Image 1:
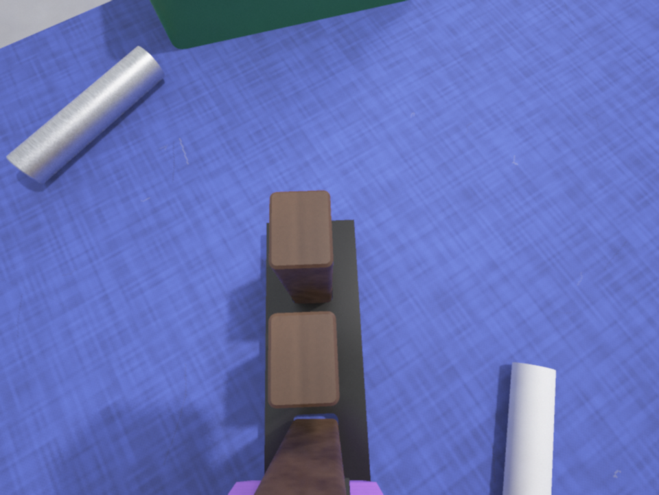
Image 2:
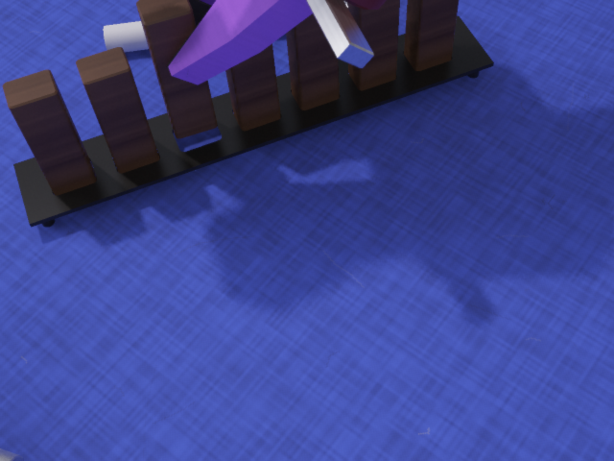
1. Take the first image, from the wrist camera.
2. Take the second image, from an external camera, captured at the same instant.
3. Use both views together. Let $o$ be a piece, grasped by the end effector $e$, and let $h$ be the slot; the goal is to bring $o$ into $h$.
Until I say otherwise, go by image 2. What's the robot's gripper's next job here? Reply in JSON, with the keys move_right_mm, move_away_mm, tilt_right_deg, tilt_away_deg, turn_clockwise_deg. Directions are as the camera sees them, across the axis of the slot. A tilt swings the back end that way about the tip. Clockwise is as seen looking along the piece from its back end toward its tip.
{"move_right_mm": 0.2, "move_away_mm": 0.2, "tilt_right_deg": 0, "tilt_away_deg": 0, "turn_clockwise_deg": -2}
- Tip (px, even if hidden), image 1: (314, 451)
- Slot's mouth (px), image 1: (316, 446)
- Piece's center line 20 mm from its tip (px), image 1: (311, 474)
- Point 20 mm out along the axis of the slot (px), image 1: (313, 466)
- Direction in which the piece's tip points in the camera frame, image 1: [0.00, 0.28, 0.96]
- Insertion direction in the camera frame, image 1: [0.00, 0.28, 0.96]
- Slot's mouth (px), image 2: (196, 133)
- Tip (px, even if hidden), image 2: (193, 122)
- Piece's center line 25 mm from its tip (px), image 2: (182, 77)
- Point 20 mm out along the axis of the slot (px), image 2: (188, 99)
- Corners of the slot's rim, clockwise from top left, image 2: (170, 128), (212, 114), (223, 138), (181, 153)
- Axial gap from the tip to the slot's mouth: 6.9 mm
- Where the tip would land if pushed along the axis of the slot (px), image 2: (196, 134)
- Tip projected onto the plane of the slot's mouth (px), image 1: (315, 445)

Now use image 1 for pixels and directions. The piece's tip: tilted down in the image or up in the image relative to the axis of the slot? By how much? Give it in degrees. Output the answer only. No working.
0 degrees

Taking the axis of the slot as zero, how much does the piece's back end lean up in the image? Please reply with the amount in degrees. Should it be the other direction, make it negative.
0
